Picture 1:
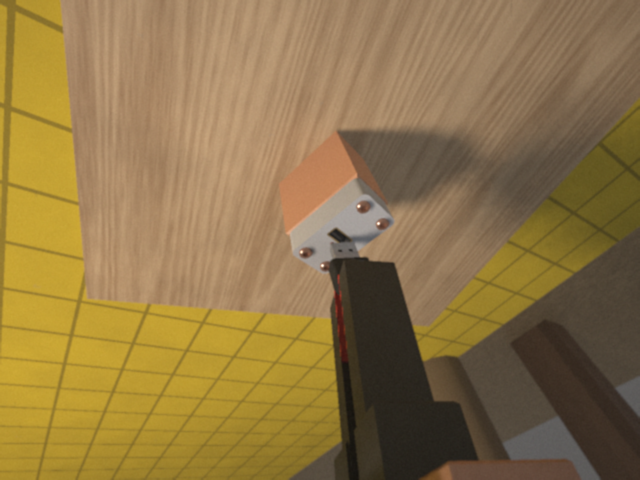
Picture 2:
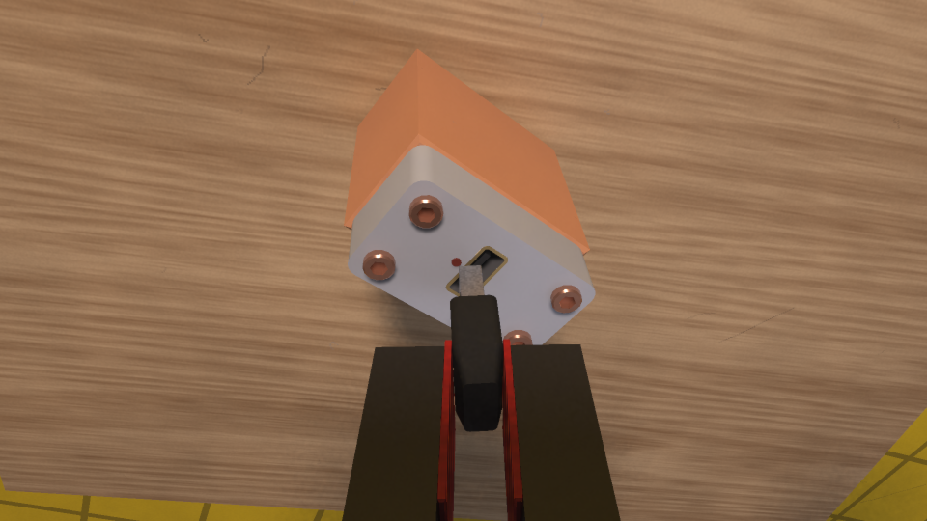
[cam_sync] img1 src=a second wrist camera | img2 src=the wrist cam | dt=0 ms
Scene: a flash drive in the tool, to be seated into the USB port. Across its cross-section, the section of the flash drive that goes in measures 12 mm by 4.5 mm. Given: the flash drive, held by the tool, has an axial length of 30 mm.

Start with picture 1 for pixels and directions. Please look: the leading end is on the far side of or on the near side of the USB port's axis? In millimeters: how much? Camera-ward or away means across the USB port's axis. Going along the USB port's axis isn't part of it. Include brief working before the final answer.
Picture 1: leading end at x=341, y=245, USB port at x=340, y=237
Picture 2: leading end at x=470, y=288, USB port at x=476, y=273
Let g be the gap along the axis, d the offset away from picture 1's camera, and s the offset to the right in picture 1
s ≈ -0.5 mm
In picture 1 it looks 4.1 mm out along the axis: 0.69 g + 0.72 d = 4.1
In picture 2 it looks -1.6 mm across the axis (right is positive): -0.95 d + 0.31 s = -1.6
Solving: g = 4.4 mm, d = 1.5 mm
So: 1.5 mm to the far side
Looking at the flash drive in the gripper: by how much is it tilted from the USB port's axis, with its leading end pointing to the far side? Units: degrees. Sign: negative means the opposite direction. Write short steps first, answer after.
If it were straight, the flash drive would be seen about 45° from end-on
It's seen about 47° from end-on
Its back end leans 47 - 45 = 2° to the far side, so its leading end points to the near side
So: -2
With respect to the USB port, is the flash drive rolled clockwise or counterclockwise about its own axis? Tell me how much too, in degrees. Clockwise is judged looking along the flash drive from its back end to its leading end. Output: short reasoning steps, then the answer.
Across its leading end, its midline runs from x=329, y=246 to x=353, y=245
Matched to the USB port, that would run from x=333, y=240 to x=349, y=250
So it's rolled about 40° counterclockwise
So: 40° counterclockwise
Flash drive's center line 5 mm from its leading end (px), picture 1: x=344, y=252
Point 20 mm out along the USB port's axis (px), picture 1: x=349, y=266
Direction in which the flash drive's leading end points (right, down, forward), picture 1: [-0.19, -0.65, 0.73]
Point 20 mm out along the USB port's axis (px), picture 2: x=485, y=341
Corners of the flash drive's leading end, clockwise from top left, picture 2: x=458, y=265, x=481, y=264, x=481, y=309, x=460, y=310
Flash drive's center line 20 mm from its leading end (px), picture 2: x=476, y=361
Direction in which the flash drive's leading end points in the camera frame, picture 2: [-0.05, -0.63, 0.78]
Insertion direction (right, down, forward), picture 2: [-0.06, -0.60, 0.80]
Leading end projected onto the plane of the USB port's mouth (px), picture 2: x=468, y=274
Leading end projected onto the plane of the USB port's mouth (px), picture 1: x=339, y=239
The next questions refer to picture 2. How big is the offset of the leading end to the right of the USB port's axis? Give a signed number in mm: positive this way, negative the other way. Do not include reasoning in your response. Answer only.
-1.6
